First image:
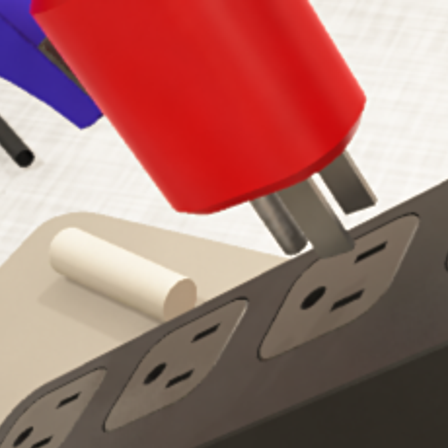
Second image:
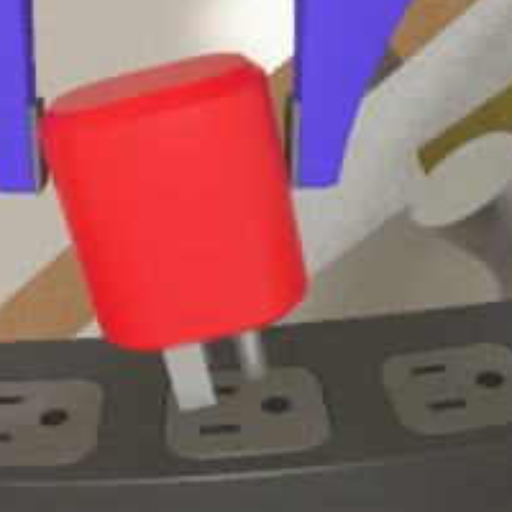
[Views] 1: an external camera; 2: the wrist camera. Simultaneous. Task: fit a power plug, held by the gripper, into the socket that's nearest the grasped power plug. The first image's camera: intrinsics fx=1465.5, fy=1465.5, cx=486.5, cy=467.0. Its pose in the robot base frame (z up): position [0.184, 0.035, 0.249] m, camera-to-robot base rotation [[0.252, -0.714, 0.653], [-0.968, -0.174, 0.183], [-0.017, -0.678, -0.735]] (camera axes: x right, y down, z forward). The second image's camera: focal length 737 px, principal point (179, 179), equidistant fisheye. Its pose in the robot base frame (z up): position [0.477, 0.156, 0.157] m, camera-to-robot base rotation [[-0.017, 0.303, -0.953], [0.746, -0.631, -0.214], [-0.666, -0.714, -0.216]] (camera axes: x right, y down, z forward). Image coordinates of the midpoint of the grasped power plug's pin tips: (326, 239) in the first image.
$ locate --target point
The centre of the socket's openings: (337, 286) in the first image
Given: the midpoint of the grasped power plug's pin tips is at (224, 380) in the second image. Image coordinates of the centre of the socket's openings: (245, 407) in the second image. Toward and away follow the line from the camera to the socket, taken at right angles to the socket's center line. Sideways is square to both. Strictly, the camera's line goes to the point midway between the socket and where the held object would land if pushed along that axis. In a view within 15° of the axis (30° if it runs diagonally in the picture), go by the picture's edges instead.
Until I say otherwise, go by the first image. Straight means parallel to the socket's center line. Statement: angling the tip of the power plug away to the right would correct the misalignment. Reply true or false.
true
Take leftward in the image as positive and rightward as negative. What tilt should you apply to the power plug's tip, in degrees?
-8°
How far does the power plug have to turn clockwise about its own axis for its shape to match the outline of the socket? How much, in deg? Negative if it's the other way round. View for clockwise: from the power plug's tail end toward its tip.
2
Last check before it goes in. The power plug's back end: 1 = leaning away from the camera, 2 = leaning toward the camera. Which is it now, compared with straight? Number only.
2
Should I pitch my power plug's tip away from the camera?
No.
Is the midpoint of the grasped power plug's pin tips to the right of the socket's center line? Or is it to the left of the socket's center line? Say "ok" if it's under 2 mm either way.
Right
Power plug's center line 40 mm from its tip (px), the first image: (187, 30)
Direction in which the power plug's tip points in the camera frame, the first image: [0.46, 0.70, 0.54]
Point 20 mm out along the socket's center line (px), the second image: (240, 316)
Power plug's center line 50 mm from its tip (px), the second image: (156, 120)
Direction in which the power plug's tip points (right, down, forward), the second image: [0.24, 0.92, 0.32]
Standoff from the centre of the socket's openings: 7.7 mm
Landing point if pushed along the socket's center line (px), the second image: (227, 414)
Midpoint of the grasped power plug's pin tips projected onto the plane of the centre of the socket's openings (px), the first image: (355, 272)
